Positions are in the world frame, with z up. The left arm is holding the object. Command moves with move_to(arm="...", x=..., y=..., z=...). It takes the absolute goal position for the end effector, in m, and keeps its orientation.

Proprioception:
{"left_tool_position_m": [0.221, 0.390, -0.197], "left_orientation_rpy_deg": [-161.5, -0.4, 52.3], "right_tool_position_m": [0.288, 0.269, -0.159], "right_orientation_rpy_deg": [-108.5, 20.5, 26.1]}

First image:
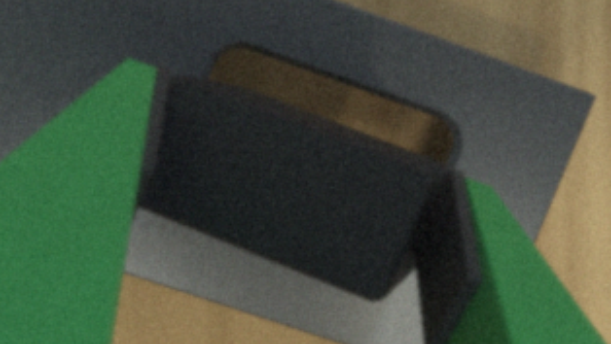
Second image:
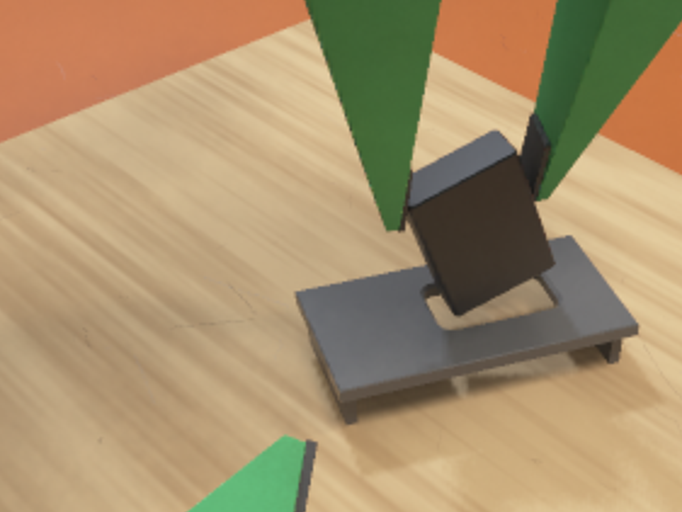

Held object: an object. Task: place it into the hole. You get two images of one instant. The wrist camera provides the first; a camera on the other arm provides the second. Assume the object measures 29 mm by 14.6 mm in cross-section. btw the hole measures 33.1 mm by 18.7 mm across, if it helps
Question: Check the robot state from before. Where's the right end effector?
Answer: [0.288, 0.269, -0.159]

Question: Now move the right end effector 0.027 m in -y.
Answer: move_to(arm="right", x=0.288, y=0.242, z=-0.159)

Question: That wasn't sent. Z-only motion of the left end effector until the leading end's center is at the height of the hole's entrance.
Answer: move_to(arm="left", x=0.221, y=0.390, z=-0.203)
